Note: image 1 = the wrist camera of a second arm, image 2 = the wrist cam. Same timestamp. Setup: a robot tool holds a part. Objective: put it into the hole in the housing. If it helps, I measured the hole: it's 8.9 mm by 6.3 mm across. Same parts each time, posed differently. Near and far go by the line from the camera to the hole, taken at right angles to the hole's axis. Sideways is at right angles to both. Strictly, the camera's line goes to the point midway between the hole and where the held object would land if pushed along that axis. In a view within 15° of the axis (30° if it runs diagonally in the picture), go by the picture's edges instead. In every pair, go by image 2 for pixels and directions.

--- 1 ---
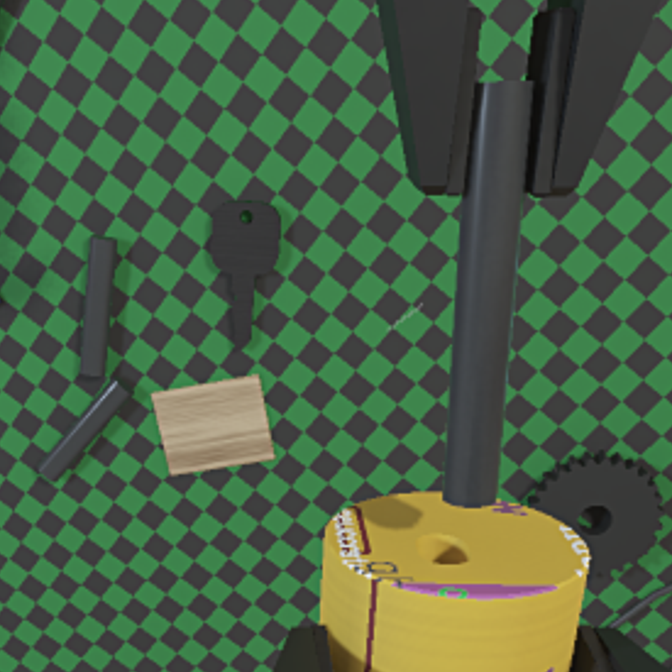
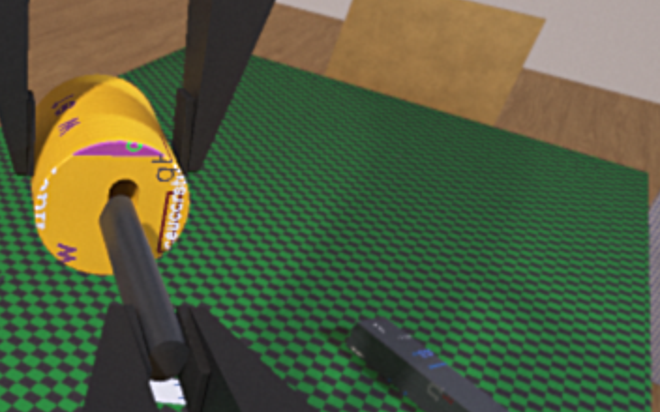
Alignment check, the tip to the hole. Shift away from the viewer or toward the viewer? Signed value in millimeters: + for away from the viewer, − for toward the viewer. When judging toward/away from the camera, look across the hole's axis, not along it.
+0.9
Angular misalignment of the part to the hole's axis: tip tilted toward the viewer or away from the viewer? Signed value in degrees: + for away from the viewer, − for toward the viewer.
-2
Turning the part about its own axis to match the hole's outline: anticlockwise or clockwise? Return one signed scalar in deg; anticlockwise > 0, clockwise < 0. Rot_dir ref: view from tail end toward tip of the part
+17
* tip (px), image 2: (116, 214)
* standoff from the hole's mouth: 6.9 mm

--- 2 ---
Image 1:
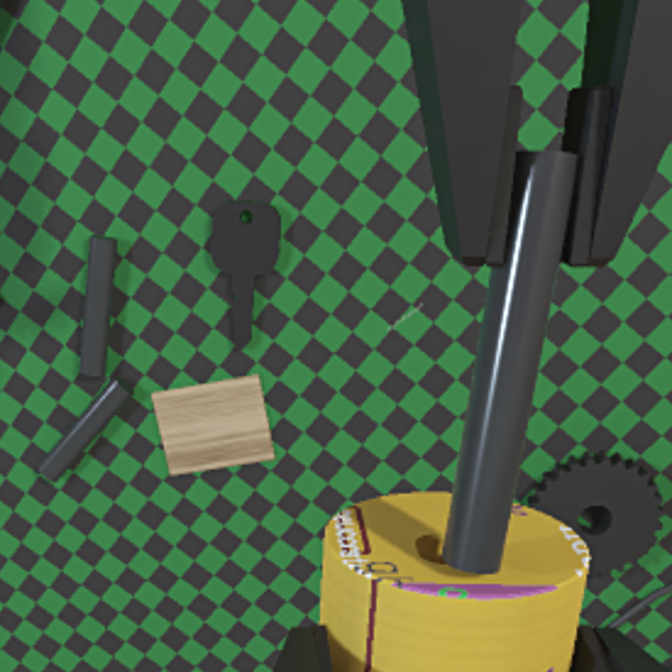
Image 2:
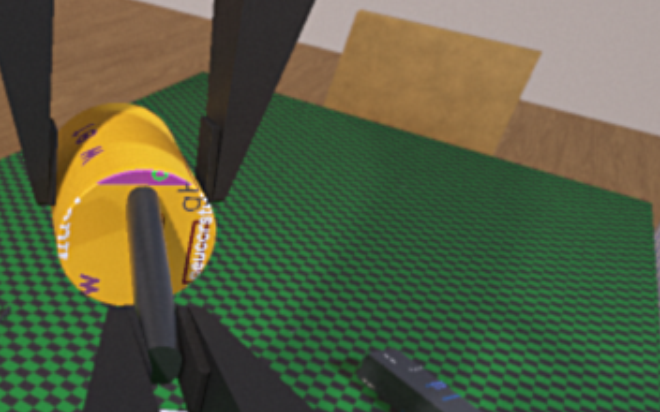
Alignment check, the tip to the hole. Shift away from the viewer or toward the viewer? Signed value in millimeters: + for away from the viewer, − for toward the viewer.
+6.0
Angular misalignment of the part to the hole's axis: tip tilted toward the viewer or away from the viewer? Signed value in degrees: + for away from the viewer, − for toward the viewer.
-6
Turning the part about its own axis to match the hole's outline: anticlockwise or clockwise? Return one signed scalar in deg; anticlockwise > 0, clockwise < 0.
0
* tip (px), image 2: (141, 204)
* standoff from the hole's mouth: 0.9 mm

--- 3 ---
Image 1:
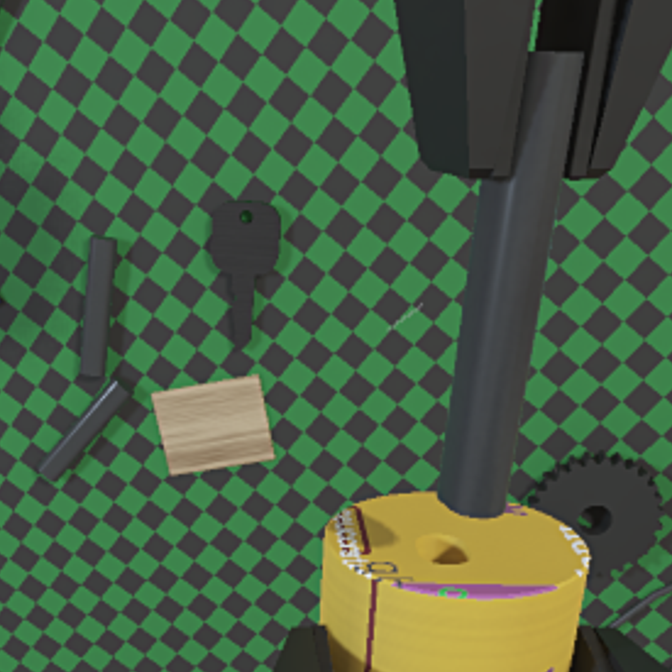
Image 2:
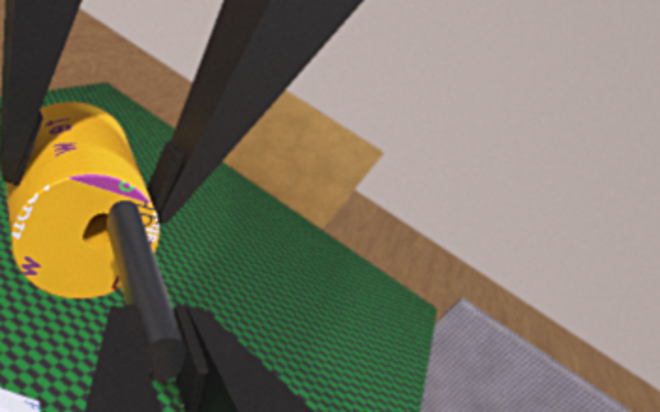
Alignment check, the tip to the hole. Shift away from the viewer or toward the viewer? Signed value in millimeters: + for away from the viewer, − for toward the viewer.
+7.1
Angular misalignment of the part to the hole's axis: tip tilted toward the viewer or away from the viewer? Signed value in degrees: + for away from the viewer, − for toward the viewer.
+1
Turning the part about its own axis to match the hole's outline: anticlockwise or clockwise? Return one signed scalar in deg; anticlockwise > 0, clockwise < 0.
-16
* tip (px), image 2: (122, 219)
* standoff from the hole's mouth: 9.4 mm

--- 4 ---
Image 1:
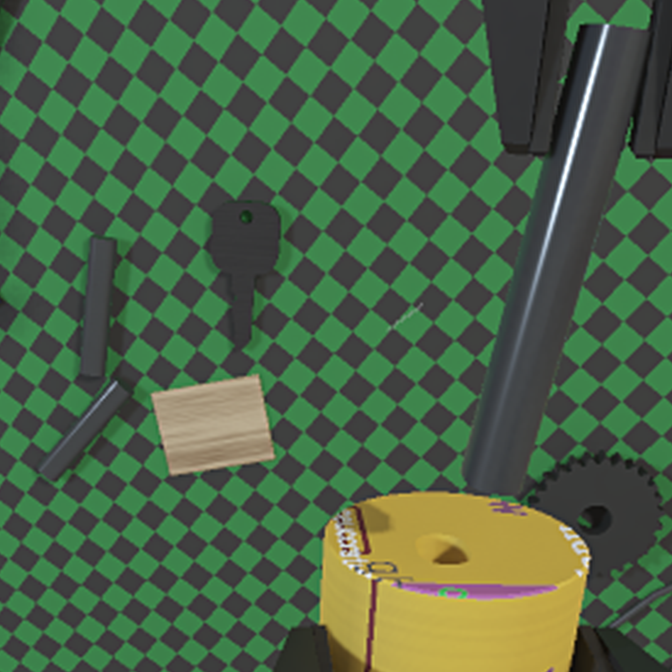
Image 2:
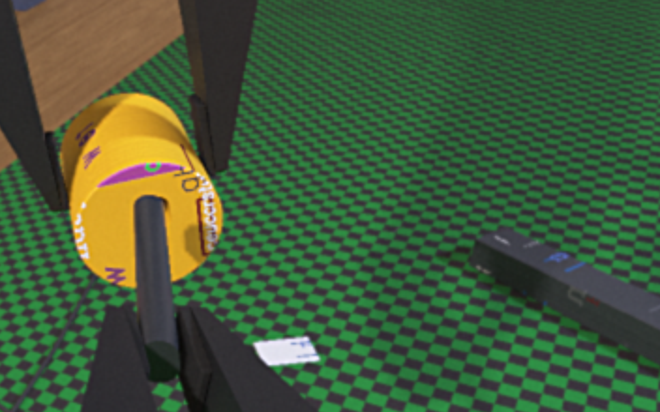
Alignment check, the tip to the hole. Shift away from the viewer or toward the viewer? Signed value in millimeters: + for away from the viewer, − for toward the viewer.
+8.1
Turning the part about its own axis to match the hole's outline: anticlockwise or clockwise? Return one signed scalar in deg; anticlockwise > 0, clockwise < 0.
+2
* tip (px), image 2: (149, 213)
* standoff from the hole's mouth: 11.6 mm

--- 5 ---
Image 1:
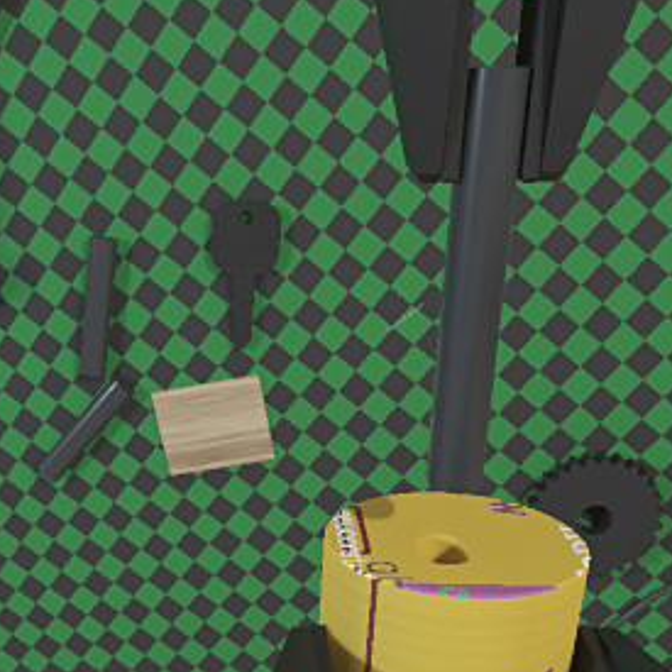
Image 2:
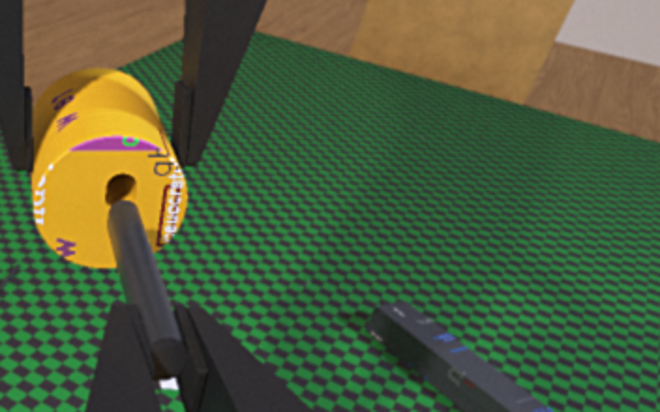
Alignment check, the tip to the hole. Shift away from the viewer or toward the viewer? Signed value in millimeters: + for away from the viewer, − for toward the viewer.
-1.2
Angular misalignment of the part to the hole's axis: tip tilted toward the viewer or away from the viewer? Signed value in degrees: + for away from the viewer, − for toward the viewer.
+1
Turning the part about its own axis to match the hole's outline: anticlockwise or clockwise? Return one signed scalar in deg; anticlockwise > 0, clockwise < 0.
+2
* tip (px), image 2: (122, 219)
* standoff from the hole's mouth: 8.2 mm
